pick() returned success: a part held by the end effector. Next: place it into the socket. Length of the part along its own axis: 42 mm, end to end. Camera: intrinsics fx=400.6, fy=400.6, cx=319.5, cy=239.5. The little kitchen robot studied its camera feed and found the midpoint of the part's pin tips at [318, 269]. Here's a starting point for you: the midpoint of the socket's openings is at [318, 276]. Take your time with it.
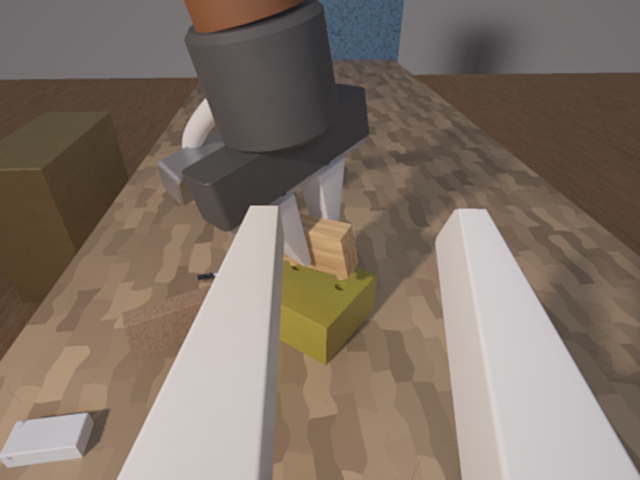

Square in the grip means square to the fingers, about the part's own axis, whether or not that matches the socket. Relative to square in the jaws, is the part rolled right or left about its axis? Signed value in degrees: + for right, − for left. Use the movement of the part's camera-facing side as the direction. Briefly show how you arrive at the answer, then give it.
Across its lower end, its midline runs from [291, 261] to [347, 277]
Square in the fingers, that would run from [295, 256] to [342, 283]
So it's rolled about 14° right
Answer: +14
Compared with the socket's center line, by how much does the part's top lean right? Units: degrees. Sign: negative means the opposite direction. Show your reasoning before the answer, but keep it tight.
Lower end at [318, 269]
30 mm back along its center line: [309, 237]
If it were straight, that would be at [318, 233]
The difference has a component of 8.6 px left
At about 1.54 px/mm, that's 8.6 / 1.54 = 5.6 mm
Its top leans asin(5.6 / 30) = 11° that way, so its lower end points right
Answer: -11
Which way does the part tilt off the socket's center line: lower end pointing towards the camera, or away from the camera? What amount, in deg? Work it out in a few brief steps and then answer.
If it were straight, the part would be seen about 52° from end-on
It's seen about 46° from end-on
Its top leans 52 - 46 = 6° towards the camera, so its lower end points away from the camera
Answer: Away, 6 degrees
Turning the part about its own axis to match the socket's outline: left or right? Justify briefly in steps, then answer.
Across its lower end, its midline runs from [291, 261] to [347, 277]
Matched to the socket, that would run from [292, 260] to [346, 279]
So it's rolled about 4° right
Answer: Left
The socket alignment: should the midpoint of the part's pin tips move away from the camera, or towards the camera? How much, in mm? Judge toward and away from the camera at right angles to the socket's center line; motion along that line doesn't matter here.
Away, 9.2 mm
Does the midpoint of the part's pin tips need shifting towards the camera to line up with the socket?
No
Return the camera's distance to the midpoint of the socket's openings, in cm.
29.5 cm
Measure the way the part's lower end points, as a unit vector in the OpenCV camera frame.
[0.18, 0.75, 0.64]
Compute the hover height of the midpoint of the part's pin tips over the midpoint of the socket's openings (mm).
13.7 mm
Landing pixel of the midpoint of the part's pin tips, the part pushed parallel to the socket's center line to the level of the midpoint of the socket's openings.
[317, 284]
